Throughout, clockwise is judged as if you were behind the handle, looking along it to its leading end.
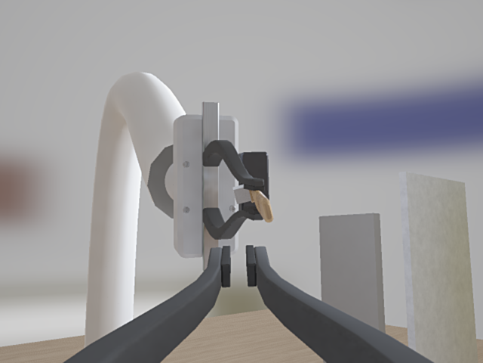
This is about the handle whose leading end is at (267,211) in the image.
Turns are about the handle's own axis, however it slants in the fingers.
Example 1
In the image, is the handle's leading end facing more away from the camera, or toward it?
Toward
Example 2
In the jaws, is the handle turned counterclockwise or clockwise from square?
Clockwise
